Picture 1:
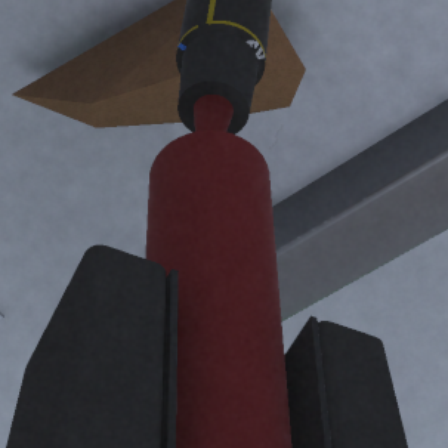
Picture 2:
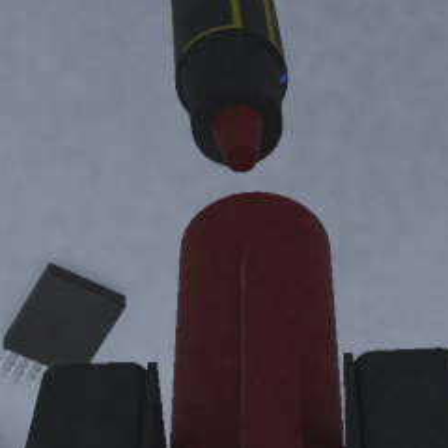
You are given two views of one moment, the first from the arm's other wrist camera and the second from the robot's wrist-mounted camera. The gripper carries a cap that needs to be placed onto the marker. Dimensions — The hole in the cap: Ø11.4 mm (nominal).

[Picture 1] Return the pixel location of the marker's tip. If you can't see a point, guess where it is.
(208, 144)
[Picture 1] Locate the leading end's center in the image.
(209, 179)
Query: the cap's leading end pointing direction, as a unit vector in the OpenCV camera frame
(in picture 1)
[-0.06, -0.60, 0.80]
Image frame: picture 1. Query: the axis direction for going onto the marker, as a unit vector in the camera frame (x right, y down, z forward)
[0.05, -0.65, 0.76]
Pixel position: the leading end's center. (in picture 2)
(255, 251)
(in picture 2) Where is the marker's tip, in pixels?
(241, 159)
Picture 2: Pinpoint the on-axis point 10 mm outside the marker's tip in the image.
(247, 206)
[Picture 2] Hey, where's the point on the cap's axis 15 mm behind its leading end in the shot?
(256, 350)
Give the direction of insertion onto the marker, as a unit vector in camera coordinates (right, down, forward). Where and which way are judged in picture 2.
[-0.12, -0.51, 0.85]
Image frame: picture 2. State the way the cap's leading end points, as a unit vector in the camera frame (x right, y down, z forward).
[-0.06, -0.60, 0.80]
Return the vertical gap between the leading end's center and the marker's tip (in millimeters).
11.8
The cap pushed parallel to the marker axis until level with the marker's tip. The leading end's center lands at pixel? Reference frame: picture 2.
(248, 193)
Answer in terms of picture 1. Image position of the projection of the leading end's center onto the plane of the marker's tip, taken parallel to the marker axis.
(218, 120)
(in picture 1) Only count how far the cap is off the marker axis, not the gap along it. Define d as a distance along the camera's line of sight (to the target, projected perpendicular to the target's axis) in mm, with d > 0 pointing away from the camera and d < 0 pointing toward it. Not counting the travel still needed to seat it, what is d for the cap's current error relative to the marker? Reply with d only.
-4.0
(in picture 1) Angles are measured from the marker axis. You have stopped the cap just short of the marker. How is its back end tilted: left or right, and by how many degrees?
Right, 5°
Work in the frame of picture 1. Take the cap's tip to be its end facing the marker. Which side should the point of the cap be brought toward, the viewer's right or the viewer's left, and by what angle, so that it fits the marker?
The viewer's right, 5°
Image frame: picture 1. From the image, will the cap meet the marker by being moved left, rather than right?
Yes
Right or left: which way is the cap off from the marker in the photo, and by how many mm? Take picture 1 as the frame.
Right, 0.8 mm
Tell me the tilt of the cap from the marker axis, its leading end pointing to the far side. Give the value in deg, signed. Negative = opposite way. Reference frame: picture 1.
4
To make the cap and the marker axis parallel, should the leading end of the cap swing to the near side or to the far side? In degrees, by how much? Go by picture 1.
4° to the near side
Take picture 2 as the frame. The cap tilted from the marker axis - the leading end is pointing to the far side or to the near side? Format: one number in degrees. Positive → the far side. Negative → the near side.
-6
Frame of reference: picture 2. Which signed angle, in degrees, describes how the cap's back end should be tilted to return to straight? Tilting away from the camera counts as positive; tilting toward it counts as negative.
-6°
